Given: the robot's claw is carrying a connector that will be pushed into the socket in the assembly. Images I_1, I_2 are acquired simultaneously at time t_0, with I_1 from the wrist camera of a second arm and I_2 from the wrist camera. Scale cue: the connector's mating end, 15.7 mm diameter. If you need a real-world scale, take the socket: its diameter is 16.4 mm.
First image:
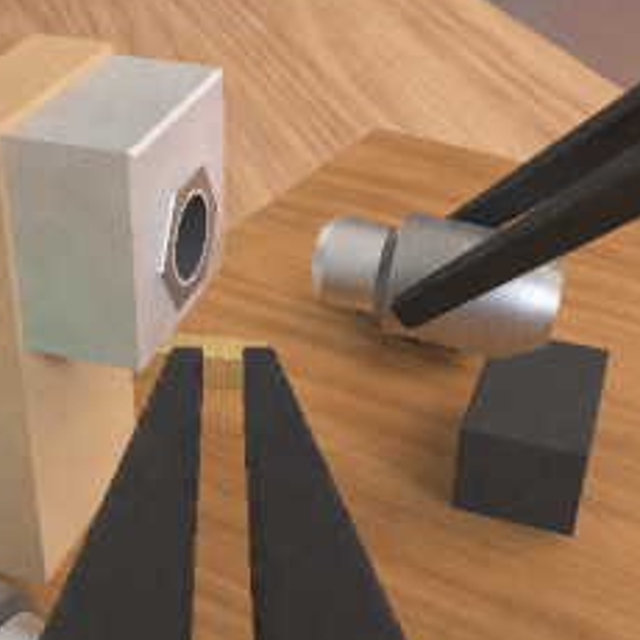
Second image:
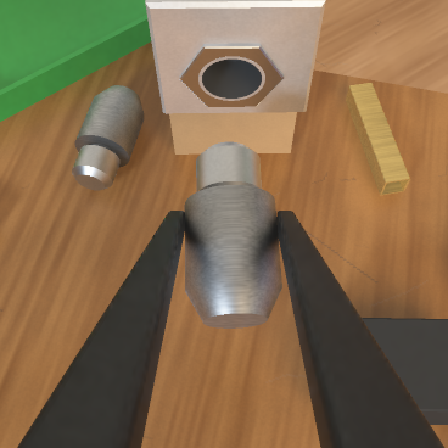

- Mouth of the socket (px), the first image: [191, 237]
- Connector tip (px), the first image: [319, 254]
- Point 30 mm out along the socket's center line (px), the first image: [348, 263]
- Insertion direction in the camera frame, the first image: [-0.94, -0.16, 0.31]
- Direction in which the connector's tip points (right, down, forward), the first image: [-0.95, -0.22, 0.24]
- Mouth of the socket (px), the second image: [231, 79]
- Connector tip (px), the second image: [227, 153]
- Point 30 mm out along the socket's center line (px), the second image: [233, 173]
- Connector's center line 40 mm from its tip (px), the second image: [235, 314]
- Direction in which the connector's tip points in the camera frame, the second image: [-0.04, -0.89, 0.45]
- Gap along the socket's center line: 25 mm
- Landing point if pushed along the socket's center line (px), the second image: [226, 75]
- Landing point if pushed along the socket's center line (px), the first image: [188, 233]

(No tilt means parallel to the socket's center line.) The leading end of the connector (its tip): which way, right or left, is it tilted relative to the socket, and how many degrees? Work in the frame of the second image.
Left, 2°

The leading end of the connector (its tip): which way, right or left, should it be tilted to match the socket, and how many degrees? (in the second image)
Right, 2°

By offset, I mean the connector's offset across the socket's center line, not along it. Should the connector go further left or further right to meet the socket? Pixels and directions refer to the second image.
right

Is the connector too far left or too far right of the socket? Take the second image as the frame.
left

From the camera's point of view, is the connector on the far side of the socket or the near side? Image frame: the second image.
The near side

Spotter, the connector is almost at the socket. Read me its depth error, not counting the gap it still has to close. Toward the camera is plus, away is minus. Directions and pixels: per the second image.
+2 mm

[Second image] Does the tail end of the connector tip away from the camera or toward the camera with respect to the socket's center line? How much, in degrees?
Away, 5 degrees

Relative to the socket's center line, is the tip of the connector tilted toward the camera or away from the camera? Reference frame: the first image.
Toward

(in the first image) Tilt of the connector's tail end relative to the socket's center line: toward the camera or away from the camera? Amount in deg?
Away, 4 degrees
